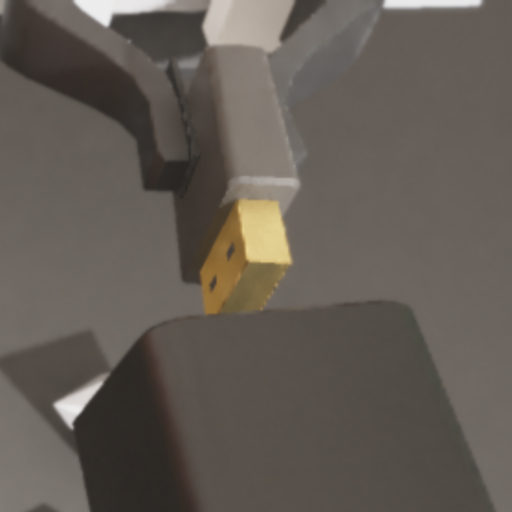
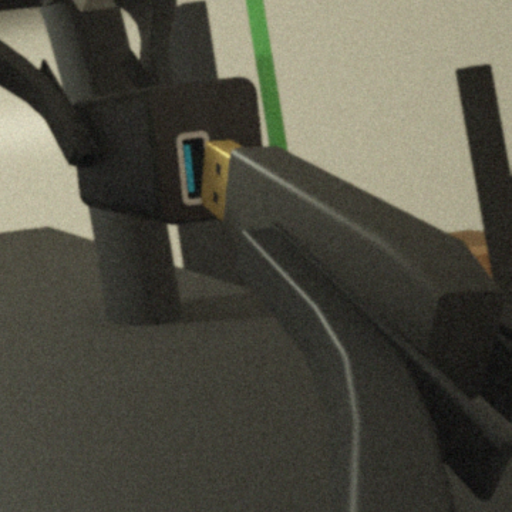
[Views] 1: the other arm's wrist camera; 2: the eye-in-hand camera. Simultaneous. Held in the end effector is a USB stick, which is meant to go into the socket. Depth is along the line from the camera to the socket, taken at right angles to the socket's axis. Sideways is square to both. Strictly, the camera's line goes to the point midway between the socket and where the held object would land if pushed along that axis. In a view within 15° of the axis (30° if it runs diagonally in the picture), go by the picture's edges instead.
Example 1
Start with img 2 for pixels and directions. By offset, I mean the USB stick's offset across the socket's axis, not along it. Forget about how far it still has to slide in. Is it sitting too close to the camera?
Yes

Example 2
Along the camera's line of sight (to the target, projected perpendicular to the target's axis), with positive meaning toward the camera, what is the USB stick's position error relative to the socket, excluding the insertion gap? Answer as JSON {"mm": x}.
{"mm": 4}
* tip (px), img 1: (247, 299)

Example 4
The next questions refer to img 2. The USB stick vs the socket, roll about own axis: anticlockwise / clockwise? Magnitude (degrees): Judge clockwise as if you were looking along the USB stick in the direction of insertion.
1.8° clockwise

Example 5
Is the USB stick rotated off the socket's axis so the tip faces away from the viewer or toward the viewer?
away

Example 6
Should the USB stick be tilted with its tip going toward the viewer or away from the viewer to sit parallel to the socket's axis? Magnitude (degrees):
12.4° toward
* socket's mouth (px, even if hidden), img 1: (234, 380)
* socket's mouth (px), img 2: (195, 168)
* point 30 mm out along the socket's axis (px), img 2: (331, 176)

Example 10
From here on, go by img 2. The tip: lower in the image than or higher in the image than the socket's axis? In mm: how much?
0 mm
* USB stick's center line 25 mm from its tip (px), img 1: (226, 180)
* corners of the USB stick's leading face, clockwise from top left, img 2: (205, 141), (231, 139), (225, 201), (200, 202)
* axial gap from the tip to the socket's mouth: 11 mm
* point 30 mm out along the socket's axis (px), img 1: (174, 180)
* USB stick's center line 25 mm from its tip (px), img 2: (296, 230)

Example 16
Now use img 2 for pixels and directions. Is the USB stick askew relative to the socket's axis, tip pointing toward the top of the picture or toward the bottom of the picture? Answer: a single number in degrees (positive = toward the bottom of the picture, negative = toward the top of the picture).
-17.5

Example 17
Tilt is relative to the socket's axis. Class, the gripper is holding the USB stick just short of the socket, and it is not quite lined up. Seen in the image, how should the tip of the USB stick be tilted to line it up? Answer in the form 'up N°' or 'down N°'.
down 17.5°
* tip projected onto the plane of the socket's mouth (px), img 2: (177, 169)
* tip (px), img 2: (215, 171)
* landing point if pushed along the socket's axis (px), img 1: (272, 377)
